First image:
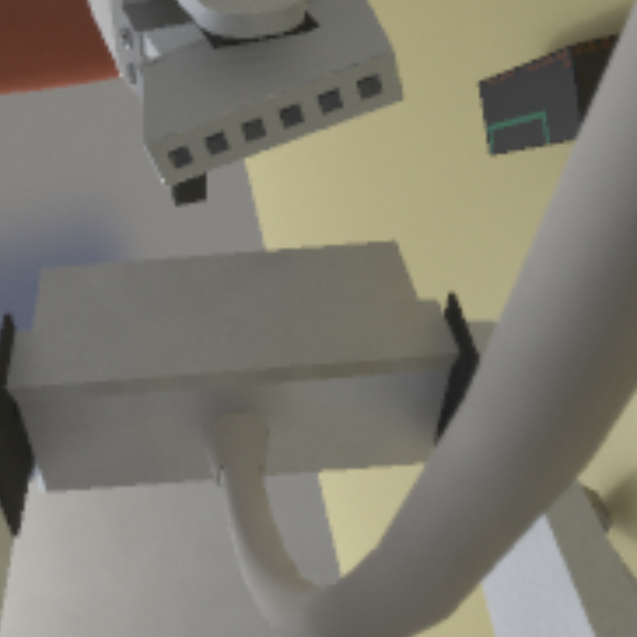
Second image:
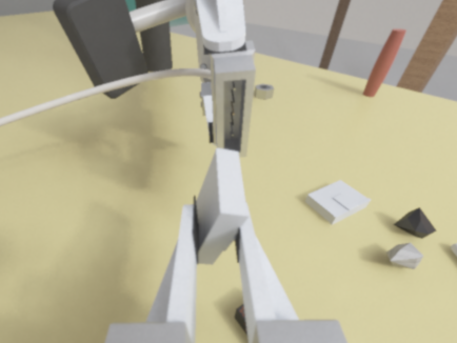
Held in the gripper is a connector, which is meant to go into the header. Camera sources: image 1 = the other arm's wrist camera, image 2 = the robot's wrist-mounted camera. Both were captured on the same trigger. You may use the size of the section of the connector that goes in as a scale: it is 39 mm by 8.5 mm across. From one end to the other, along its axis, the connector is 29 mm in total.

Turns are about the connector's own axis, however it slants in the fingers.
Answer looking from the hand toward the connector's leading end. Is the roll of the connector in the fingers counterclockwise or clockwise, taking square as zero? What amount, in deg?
clockwise, 17.7 degrees

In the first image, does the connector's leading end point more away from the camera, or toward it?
toward
